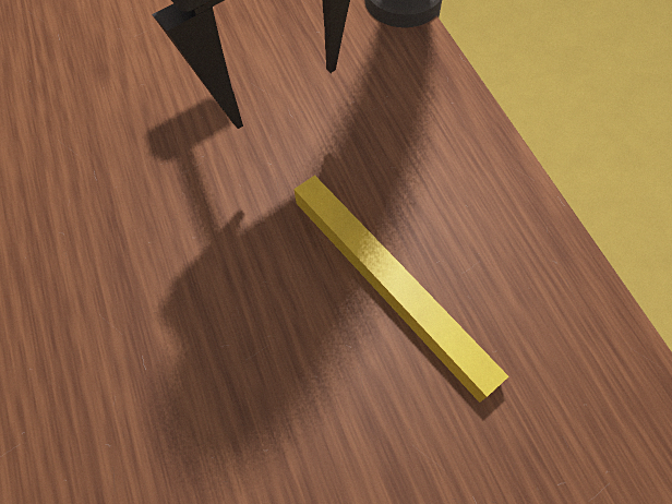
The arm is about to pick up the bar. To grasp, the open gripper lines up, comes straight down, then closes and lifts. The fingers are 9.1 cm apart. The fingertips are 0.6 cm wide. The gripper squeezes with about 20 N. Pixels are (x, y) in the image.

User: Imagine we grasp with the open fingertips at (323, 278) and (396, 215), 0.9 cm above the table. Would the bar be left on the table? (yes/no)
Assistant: no
